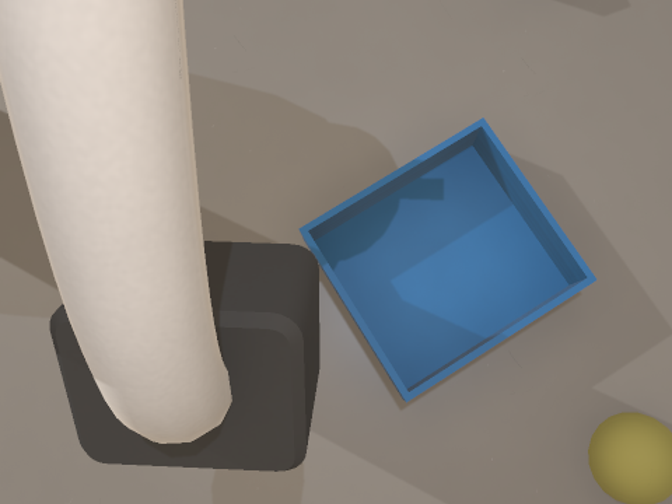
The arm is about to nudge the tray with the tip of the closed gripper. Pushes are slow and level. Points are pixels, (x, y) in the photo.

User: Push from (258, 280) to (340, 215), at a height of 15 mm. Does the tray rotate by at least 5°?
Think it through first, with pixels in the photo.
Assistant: In the photo, it goes mostly right.
The center of mass is at (441, 261).
The push's line passes above the center of mass.
Pushing right, above the center of mass, turns it clockwise.
Answer: Yes
